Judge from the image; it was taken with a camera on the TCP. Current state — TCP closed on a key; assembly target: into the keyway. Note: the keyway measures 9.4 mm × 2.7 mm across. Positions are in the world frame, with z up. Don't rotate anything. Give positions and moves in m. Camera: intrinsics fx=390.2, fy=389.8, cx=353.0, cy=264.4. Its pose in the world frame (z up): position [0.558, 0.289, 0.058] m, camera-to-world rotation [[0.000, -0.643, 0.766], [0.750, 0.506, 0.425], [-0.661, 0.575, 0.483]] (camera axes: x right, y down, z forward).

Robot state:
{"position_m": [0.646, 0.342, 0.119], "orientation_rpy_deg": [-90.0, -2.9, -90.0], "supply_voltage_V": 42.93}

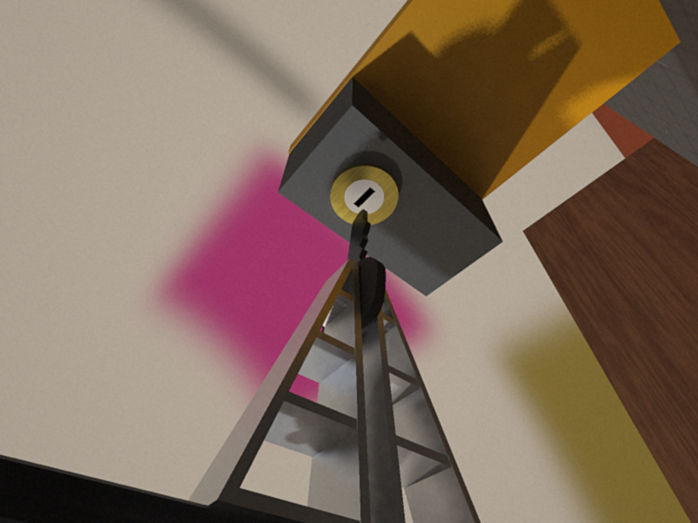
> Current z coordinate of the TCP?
0.119

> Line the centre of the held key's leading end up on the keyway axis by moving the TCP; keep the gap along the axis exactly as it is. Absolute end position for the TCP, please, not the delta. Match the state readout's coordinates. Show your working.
Now at [0.646, 0.342, 0.119]
Move by [0.000, 0.000, -0.001]
x: 0.646 + 0.000 = 0.646
y: 0.342 + 0.000 = 0.342
z: 0.119 - 0.001 = 0.118
Answer: [0.646, 0.342, 0.118]
